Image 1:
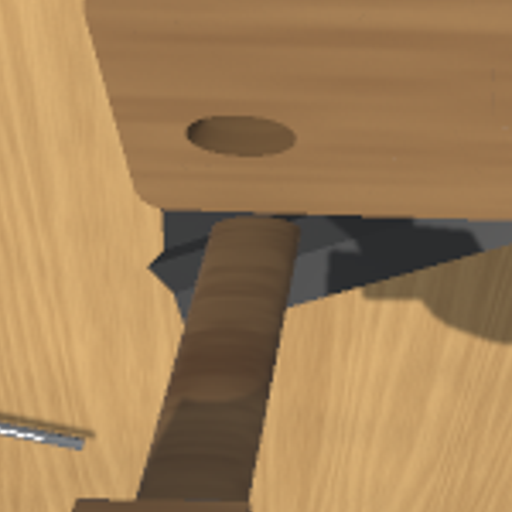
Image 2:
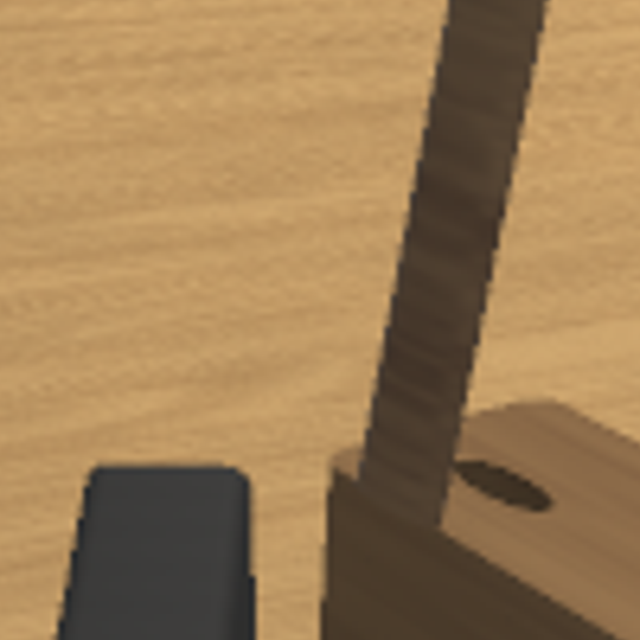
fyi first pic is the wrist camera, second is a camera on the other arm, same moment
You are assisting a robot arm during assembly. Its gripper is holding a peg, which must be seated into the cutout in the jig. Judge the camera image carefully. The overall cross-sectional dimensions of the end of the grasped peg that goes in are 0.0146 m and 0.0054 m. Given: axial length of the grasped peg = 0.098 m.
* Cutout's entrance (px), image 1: x=240, y=136
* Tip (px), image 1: x=256, y=230
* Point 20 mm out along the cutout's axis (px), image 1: x=221, y=229
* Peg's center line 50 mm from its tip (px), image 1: x=204, y=449
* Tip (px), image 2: x=397, y=504
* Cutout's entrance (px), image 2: x=502, y=484
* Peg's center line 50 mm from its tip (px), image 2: x=478, y=96
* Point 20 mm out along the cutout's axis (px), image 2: x=516, y=334
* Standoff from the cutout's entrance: 1.8 mm
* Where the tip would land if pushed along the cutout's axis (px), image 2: x=396, y=517
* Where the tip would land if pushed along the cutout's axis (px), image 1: x=258, y=223

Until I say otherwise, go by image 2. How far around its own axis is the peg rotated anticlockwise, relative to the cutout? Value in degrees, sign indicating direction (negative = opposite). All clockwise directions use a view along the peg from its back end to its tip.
1

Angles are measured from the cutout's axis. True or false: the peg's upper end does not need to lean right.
true

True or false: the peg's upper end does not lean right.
false

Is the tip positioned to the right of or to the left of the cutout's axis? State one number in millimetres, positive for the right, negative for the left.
-12.4

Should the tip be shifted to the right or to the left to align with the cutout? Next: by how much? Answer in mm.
Right, 12.4 mm

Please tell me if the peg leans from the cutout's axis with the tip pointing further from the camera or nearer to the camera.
Nearer

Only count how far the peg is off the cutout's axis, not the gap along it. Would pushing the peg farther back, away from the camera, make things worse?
No

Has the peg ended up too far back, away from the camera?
No
